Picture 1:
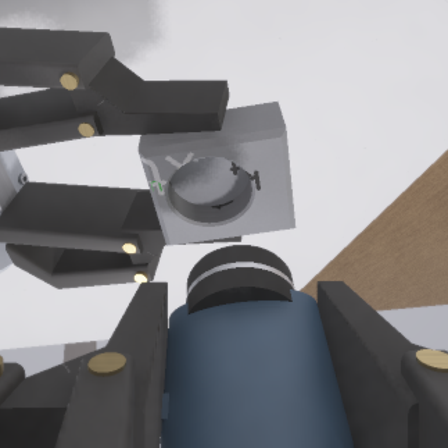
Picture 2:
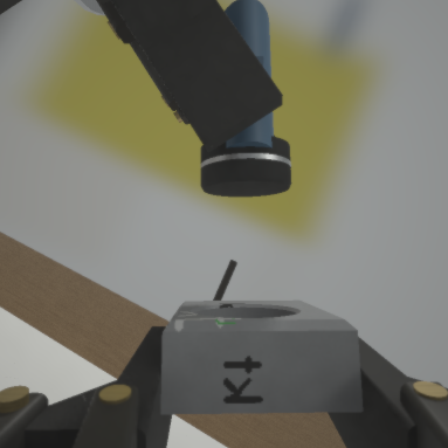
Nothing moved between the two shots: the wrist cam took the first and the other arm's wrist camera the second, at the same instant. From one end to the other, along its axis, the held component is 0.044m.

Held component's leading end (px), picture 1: (239, 280)
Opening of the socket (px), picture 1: (210, 193)
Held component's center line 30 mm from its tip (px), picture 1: (252, 428)
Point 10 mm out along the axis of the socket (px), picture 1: (211, 218)
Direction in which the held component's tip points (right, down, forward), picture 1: [-0.02, -0.50, 0.87]
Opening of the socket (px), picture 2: (245, 310)
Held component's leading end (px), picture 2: (245, 189)
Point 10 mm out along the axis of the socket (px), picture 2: (244, 266)
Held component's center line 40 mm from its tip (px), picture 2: (242, 49)
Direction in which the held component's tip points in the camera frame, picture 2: [0.01, 0.99, -0.17]
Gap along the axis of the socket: 30 mm
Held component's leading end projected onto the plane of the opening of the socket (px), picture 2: (247, 307)
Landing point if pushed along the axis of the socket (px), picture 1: (230, 193)
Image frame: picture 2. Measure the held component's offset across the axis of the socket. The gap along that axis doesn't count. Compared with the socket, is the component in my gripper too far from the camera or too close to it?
It's too far from the camera.
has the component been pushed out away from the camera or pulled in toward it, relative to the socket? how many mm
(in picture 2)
pushed out away from the camera, 6 mm
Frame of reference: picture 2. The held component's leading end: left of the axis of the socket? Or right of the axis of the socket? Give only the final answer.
Right
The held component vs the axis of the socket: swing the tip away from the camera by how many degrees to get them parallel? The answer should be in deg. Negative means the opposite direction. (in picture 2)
0
